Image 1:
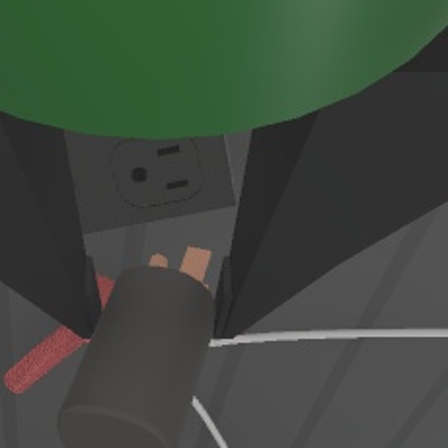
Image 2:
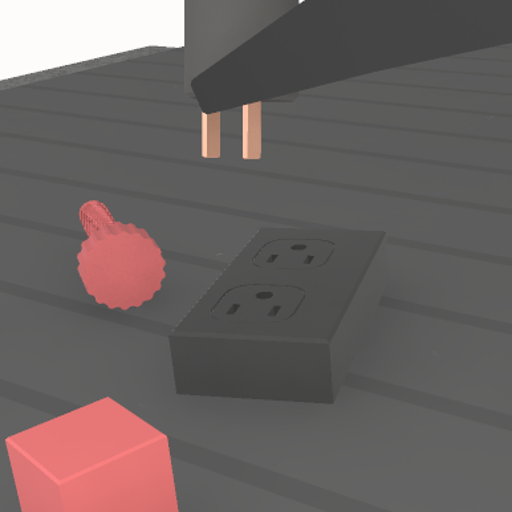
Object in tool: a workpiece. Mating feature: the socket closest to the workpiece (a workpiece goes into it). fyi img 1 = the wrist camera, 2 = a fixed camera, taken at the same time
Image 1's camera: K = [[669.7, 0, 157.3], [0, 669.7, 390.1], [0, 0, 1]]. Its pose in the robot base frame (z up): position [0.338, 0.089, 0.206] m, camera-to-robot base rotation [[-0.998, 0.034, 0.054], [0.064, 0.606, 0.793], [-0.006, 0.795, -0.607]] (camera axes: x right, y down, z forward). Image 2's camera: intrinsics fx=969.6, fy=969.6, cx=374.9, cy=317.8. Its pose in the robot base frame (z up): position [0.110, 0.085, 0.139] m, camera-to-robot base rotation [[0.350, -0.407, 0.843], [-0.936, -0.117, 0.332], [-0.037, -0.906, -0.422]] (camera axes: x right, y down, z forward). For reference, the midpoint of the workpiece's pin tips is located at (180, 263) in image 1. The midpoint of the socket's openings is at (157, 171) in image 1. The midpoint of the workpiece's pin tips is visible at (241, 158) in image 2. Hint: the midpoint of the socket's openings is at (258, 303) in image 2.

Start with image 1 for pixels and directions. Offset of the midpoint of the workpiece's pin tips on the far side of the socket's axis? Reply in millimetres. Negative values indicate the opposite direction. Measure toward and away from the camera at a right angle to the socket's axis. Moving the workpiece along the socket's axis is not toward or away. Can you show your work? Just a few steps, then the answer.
Image 1: tip at (180, 263), socket at (157, 171)
Image 2: tip at (241, 158), socket at (258, 303)
Let g be the gap along the axis, d the offset away from image 1's camera, and s the offset to the right in image 1
s ≈ 6.8 mm
In image 1 it looks 24.0 mm out along the axis: 0.57 g + 0.82 d - 0.02 s = 24.0
In image 2 it looks 40.1 mm out along the axis: 0.92 g + 0.21 d - 0.34 s = 40.1
Solving: g = 46.8 mm, d = -3.1 mm
So: -3.1
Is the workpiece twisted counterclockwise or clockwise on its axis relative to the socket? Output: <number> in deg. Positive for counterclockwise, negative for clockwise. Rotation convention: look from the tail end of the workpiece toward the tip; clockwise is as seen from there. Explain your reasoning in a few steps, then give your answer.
Across its tip, its midline runs from (151, 258) to (209, 269)
Matched to the socket, that would run from (152, 263) to (209, 264)
So it's rolled about 13° clockwise
So: -13
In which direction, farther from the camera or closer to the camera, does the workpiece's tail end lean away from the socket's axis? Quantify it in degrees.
farther, 2 deg
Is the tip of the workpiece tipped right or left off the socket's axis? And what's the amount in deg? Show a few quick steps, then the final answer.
Tip at (180, 263)
50 mm back along its center line: (127, 411)
If it were straight, that would be at (183, 412)
The difference has a component of 56.6 px left
At about 4.33 px/mm, that's 56.6 / 4.33 = 13.1 mm
Its tail end leans asin(13.1 / 50) = 15° that way, so its tip points right
So: right, 15 deg
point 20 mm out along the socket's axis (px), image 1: (156, 210)
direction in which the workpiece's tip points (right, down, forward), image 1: [0.27, -0.79, 0.55]
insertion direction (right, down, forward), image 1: [0.01, -0.80, 0.61]
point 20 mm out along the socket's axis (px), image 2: (252, 240)
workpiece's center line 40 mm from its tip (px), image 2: (242, 7)
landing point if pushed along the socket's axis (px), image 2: (256, 313)
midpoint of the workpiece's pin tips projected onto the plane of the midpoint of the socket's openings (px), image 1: (178, 162)
